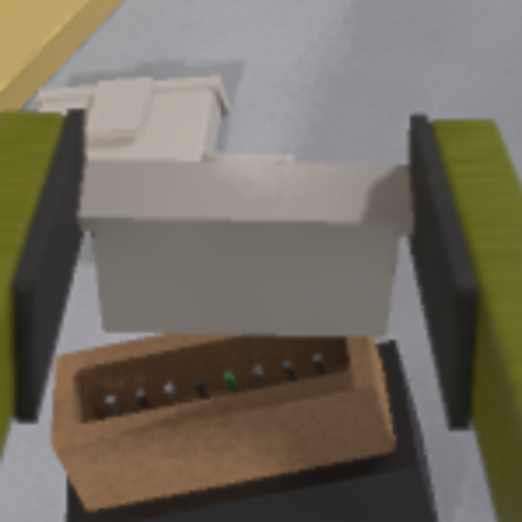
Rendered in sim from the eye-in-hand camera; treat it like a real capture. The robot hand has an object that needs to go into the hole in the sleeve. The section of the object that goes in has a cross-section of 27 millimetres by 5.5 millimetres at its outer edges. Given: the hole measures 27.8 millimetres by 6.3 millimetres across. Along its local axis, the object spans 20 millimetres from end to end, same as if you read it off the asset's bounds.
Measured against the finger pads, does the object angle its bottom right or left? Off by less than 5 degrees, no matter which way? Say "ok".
ok
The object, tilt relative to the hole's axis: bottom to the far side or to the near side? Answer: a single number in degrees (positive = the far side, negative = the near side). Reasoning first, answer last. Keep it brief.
Bottom at [244, 309]
10 mm back along its center line: [245, 252]
If it were straight, that would be at [219, 244]
The difference has a component of 15.4 px to the near side
At about 8.54 px/mm, that's 15.4 / 8.54 = 1.8 mm
Its tail end leans asin(1.8 / 10) = 10° that way, so its bottom points to the far side
Answer: 10
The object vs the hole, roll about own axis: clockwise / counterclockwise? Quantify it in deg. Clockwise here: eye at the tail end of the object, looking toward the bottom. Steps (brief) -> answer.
Across its bottom, its midline runs from [104, 307] to [384, 312]
Matched to the hole, that would run from [103, 319] to [383, 300]
So it's rolled about 5° clockwise
Answer: clockwise, 5 degrees
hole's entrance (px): [208, 369]
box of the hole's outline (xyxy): [71, 314, 351, 426]
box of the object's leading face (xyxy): [101, 281, 386, 339]
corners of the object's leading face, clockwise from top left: [107, 281], [383, 286], [386, 339], [101, 333]
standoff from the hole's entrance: 5.9 mm
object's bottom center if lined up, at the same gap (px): [193, 333]
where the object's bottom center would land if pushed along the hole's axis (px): [258, 346]
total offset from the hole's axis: 5.3 mm
